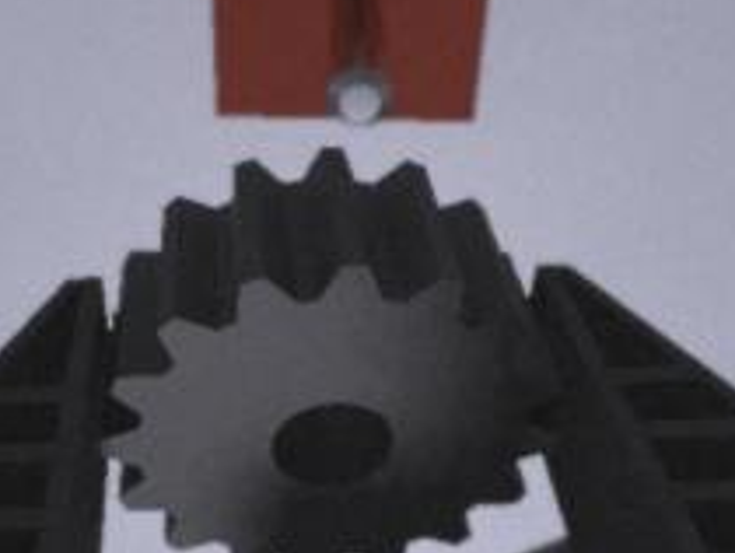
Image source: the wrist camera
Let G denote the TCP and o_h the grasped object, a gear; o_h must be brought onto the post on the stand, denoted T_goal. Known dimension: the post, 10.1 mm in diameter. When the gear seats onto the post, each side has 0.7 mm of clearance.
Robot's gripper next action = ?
Tilt the gear's back end 6.5° left and 6.7° to the near side, pivoting on its leading end. Move the gear 6 mm right and 1 mm to the near side. Then push it straight on.
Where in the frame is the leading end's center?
(314, 319)
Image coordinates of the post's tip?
(360, 103)
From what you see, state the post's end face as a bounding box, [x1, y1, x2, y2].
[340, 85, 379, 121]
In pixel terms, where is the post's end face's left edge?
(340, 103)
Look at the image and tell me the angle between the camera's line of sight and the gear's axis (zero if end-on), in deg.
41.9°
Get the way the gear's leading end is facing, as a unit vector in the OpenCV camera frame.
[-0.06, -0.63, 0.77]
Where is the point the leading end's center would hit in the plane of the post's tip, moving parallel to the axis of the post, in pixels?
(323, 108)
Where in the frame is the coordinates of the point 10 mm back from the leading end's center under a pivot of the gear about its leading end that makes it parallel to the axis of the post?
(312, 377)
